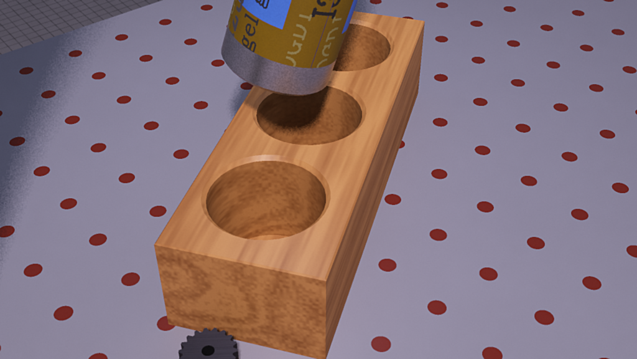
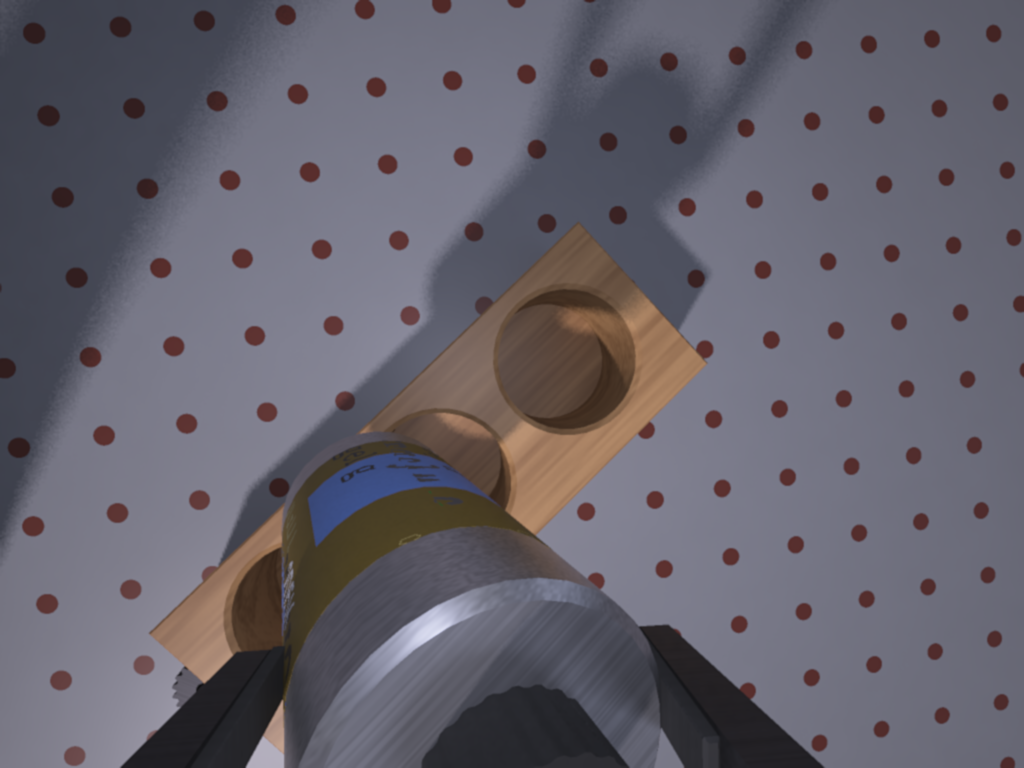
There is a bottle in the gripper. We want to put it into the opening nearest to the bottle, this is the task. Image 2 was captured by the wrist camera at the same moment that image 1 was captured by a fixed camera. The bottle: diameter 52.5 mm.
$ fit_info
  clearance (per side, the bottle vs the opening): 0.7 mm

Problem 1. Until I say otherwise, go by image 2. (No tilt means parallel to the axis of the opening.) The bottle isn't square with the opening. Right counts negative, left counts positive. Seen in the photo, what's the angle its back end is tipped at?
-17°
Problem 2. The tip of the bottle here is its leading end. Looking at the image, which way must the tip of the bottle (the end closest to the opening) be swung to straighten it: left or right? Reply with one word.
right
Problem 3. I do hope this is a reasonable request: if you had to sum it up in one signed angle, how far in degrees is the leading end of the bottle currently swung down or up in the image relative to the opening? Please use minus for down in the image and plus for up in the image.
+4°
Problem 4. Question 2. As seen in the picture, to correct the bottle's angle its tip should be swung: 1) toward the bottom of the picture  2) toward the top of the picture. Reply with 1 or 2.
1
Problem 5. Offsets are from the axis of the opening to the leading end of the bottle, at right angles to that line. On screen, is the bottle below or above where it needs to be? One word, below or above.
below
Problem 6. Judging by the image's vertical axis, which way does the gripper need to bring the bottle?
Up
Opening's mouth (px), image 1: [309, 110]
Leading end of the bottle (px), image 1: [274, 67]
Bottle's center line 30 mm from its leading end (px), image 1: [292, 10]
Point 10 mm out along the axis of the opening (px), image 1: [309, 93]
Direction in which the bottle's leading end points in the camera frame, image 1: [-0.30, 0.78, 0.55]
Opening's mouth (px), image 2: [440, 485]
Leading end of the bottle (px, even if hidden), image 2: [373, 513]
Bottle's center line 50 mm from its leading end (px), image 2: [409, 586]
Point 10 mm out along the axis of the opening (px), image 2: [439, 491]
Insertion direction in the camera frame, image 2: [-0.10, -0.03, 0.99]
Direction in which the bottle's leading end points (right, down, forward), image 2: [-0.40, -0.10, 0.91]
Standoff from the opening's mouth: 3.23 cm
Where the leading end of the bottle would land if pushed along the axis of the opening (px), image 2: [387, 490]
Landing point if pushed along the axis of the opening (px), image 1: [276, 122]
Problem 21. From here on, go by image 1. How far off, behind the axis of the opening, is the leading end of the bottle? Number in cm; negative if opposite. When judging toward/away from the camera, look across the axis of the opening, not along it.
-1.02
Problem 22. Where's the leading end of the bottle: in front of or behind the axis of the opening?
In front
